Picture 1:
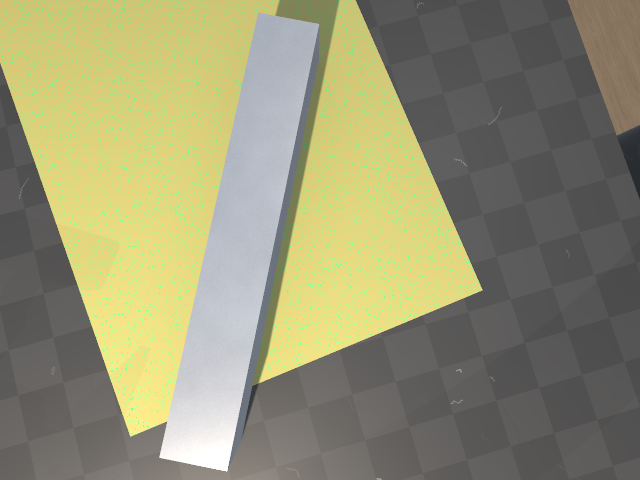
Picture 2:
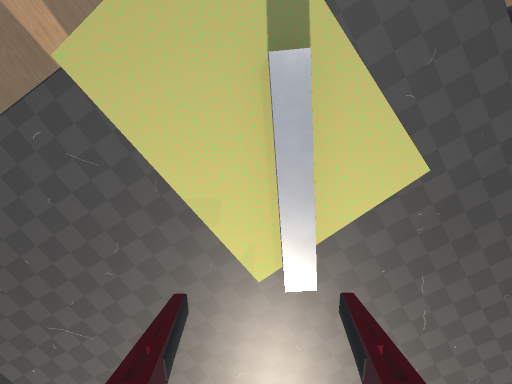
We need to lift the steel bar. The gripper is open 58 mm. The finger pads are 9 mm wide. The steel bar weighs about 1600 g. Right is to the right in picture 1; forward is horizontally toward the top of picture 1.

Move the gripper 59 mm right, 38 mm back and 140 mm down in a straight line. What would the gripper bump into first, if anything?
Nothing
